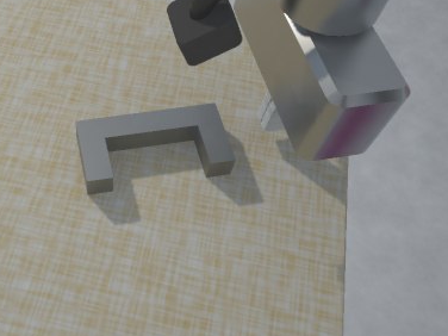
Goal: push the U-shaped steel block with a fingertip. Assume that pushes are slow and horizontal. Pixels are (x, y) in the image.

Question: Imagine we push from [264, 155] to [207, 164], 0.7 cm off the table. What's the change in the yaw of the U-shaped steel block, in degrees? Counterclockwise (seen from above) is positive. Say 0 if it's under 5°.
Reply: -7
